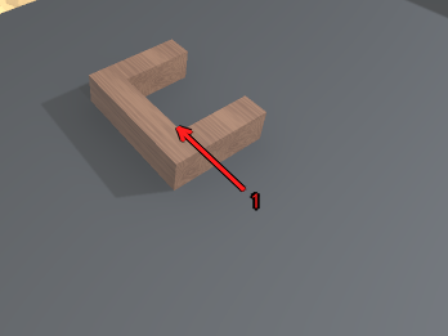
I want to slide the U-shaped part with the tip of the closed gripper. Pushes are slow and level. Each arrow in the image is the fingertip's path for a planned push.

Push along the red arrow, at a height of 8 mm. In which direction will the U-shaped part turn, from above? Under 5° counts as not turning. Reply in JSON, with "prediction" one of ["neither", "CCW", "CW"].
{"prediction": "neither"}
